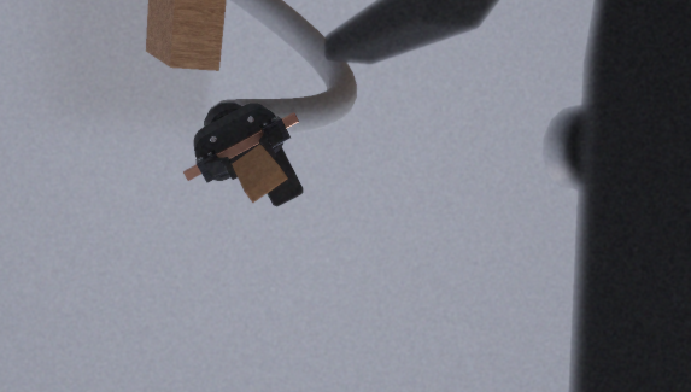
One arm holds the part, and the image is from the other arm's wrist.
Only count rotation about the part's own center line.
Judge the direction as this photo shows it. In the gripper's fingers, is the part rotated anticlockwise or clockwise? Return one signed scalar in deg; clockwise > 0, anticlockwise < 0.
-7

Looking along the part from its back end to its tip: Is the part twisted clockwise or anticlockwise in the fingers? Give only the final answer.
clockwise

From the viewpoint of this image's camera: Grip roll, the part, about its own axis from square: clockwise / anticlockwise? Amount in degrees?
anticlockwise, 7 degrees
